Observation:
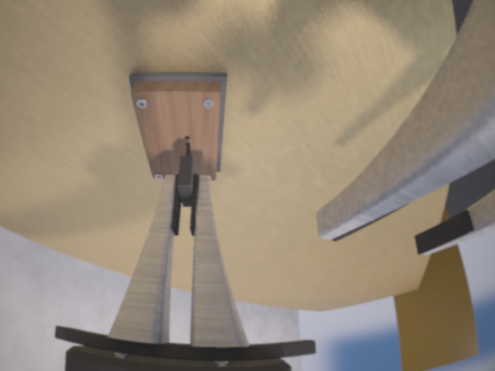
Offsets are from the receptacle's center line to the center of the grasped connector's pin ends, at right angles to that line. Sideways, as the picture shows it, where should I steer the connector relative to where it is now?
Further left

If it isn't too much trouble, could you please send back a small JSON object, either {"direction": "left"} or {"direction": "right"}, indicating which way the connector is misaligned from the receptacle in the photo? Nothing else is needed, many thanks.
{"direction": "right"}

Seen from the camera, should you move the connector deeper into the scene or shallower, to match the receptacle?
Deeper
